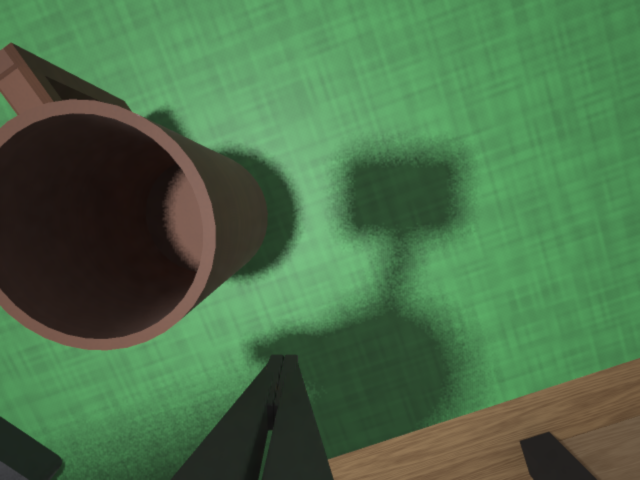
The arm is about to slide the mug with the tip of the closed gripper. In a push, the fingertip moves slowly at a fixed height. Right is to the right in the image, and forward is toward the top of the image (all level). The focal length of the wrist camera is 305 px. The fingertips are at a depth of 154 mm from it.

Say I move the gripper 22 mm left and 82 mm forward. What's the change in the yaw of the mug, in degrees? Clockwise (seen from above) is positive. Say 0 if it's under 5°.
-29

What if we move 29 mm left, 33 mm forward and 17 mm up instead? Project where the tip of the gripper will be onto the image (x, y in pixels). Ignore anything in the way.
(212, 314)

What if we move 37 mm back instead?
(285, 431)

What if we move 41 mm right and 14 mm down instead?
(361, 351)
